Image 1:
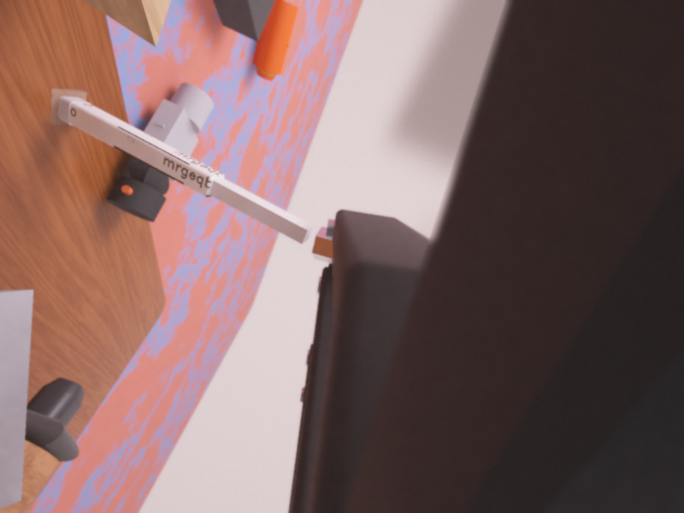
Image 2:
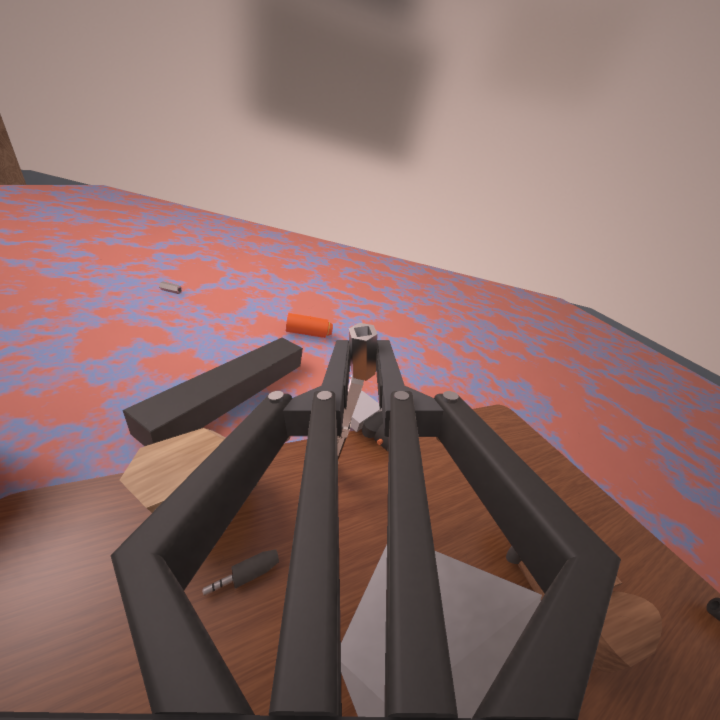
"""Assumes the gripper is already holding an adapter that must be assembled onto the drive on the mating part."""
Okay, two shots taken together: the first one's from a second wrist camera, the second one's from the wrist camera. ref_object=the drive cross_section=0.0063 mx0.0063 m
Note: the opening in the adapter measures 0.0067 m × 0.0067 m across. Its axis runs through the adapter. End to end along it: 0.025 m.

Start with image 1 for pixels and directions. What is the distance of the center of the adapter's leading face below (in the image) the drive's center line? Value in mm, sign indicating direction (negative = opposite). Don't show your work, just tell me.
1
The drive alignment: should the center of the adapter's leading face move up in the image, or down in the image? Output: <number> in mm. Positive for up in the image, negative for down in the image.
1
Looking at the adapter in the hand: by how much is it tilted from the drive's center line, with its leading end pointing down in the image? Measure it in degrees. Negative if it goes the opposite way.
12
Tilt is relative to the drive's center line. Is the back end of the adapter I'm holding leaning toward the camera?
Yes.
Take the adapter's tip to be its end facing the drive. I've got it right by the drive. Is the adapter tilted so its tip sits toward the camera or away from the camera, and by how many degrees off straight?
Tip away from the camera, 4°
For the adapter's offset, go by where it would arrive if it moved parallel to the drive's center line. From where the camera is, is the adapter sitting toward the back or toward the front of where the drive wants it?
back
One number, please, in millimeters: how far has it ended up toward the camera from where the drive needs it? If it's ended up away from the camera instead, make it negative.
-2 mm
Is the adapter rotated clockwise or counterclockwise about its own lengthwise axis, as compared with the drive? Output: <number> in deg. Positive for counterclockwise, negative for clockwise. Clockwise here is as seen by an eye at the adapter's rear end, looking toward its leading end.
18
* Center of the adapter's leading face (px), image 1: (317, 242)
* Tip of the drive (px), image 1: (307, 235)
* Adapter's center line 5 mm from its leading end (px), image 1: (330, 246)
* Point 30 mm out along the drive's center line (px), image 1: (378, 273)
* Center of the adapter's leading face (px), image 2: (362, 371)
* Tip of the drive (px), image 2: (357, 379)
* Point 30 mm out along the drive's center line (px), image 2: (372, 334)
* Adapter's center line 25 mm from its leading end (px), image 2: (362, 331)
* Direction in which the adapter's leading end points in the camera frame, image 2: [0.01, 0.72, 0.69]
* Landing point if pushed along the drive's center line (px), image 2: (361, 377)
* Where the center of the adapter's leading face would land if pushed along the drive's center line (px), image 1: (307, 237)
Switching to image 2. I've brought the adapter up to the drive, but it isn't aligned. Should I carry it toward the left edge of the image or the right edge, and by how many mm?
The left edge, 1 mm
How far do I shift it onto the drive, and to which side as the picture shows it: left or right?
1 mm to the left
